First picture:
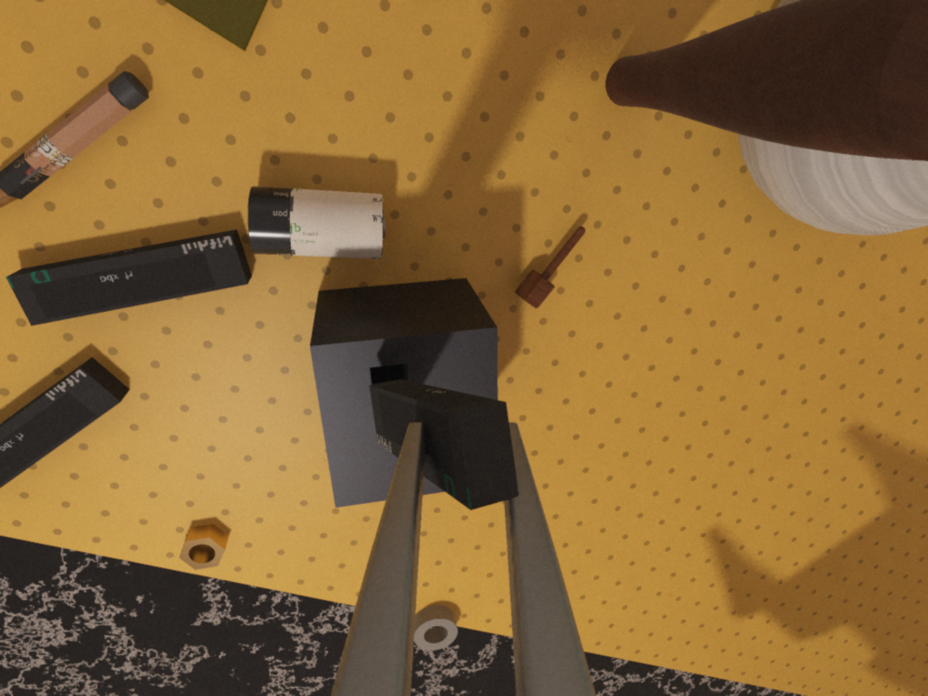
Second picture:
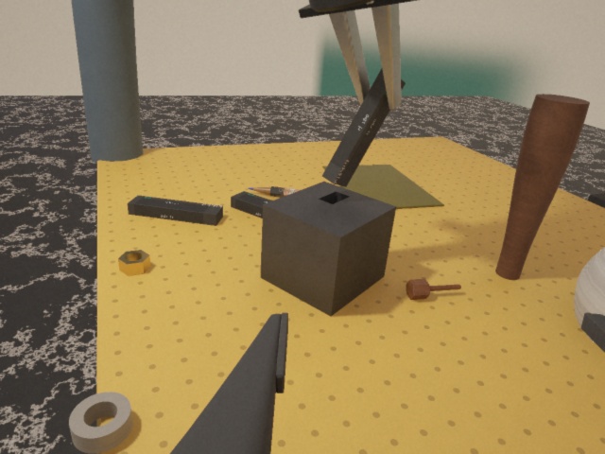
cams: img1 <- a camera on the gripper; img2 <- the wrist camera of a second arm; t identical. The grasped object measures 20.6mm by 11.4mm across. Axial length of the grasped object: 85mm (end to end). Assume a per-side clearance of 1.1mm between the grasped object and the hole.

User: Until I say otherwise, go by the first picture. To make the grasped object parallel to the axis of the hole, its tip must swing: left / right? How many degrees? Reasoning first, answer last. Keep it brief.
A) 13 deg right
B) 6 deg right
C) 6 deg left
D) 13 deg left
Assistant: Tip at (389, 411)
50 mm back along its center line: (435, 431)
If it were straight, that would be at (400, 505)
The difference has a component of 43.2 px right
At about 3.75 px/mm, that's 43.2 / 3.75 = 11.5 mm
Its tail end leans asin(11.5 / 50) = 13° that way, so its tip points left
Answer: A
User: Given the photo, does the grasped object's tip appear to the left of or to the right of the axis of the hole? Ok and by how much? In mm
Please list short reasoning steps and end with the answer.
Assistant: Tip at (389, 411), hole at (391, 392)
Gap along the axis ≈ 12.3 mm
Pushed straight in, it lands at (387, 394)
Its miss has a component of 4.0 px left
Scale that way ≈ 2.73 px/mm
Offset = 4.0 / 2.73 = 1.5 mm
Answer: left, 1.5 mm
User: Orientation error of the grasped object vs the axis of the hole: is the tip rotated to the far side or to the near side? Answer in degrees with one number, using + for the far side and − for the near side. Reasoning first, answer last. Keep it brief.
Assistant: Tip at (389, 411)
50 mm back along its center line: (435, 431)
If it were straight, that would be at (400, 505)
The difference has a component of 56.4 px to the near side
At about 3.05 px/mm, that's 56.4 / 3.05 = 18.5 mm
Its tail end leans asin(18.5 / 50) = 22° that way, so its tip points to the far side
Answer: 22
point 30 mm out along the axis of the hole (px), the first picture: (397, 437)
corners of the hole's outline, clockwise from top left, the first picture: (369, 367), (406, 363), (411, 416), (375, 421)
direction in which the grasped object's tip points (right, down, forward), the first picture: [-0.37, 0.00, 0.93]
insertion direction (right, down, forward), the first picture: [-0.18, -0.40, 0.90]
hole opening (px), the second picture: (334, 197)
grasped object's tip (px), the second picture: (334, 181)
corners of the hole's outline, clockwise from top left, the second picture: (317, 198), (335, 191), (350, 196), (332, 204)
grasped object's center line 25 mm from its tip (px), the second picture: (351, 151)
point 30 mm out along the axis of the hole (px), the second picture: (338, 159)
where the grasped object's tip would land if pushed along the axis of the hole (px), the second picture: (332, 197)
